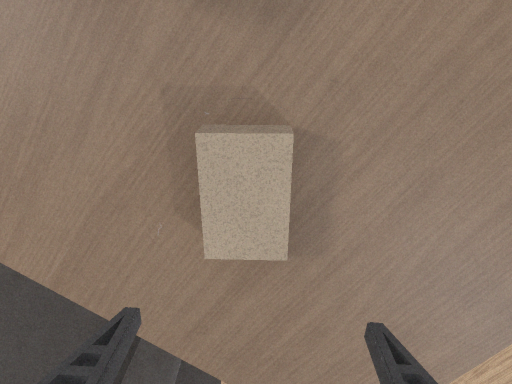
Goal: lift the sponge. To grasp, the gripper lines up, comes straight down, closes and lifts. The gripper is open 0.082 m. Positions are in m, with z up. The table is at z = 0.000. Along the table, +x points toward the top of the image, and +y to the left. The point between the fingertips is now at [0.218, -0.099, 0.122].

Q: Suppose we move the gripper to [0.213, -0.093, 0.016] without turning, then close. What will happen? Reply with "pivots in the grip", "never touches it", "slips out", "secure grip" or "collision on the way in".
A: secure grip

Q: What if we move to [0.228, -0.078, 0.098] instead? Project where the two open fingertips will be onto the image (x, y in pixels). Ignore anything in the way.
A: [108, 255] and [301, 266]

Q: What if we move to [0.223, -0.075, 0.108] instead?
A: [92, 278] and [295, 290]
